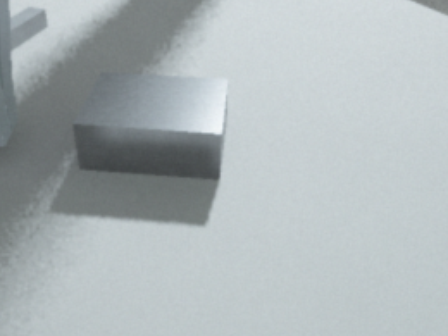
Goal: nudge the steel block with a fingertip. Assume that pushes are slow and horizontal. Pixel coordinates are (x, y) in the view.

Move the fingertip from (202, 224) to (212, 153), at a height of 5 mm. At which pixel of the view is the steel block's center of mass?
(156, 122)

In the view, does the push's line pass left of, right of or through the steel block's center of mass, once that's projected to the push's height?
Right of it

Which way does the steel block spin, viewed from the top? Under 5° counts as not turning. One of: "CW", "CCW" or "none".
CCW
